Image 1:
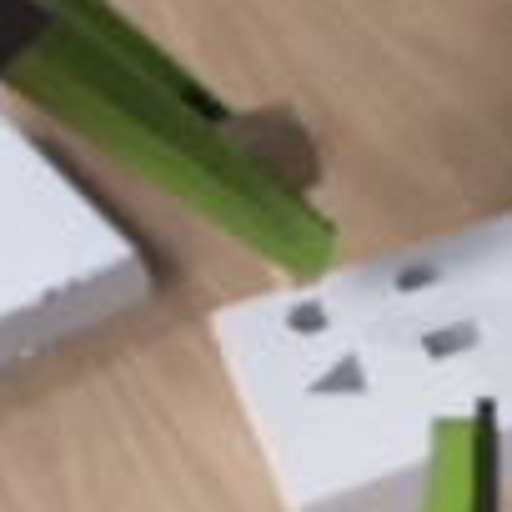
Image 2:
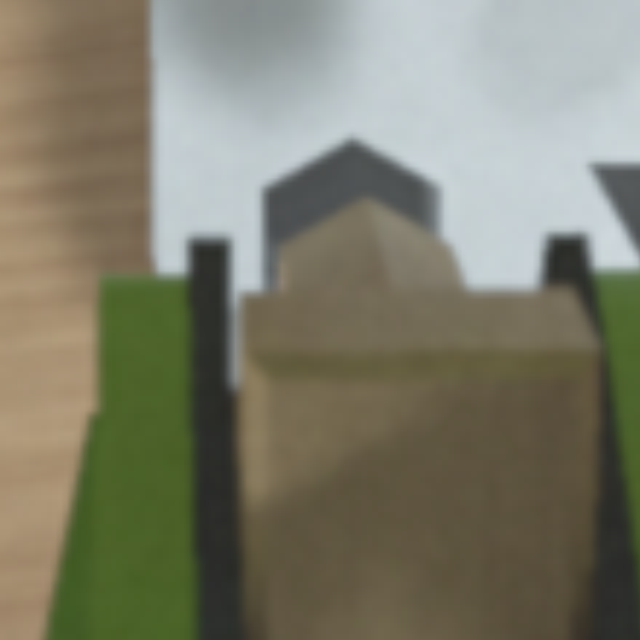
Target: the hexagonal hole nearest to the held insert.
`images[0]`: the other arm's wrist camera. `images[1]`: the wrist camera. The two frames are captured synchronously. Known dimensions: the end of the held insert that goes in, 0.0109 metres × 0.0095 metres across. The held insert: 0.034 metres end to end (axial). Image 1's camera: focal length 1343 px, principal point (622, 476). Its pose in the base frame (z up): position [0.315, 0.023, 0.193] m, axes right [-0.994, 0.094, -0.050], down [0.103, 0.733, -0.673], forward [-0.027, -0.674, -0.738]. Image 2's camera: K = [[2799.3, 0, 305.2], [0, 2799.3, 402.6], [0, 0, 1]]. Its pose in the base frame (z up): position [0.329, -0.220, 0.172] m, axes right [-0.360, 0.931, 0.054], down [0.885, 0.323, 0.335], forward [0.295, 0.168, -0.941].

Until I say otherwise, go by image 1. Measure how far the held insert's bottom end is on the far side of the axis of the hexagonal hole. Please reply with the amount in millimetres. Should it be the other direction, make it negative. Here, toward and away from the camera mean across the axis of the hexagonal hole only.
0.0
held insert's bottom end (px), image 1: (300, 274)
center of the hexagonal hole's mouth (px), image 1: (312, 315)
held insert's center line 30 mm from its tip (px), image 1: (263, 145)
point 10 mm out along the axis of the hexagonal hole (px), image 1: (301, 277)
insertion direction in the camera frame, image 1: [0.05, 0.67, 0.74]
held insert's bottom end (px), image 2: (365, 293)
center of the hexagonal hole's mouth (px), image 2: (351, 238)
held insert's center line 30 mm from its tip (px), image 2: (414, 495)
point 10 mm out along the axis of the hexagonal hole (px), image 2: (364, 289)
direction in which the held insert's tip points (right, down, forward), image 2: [-0.05, -0.34, 0.94]
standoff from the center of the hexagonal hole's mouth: 10.7 mm
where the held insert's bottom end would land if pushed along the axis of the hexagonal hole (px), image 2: (351, 238)
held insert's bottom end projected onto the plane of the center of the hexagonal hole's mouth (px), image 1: (312, 315)
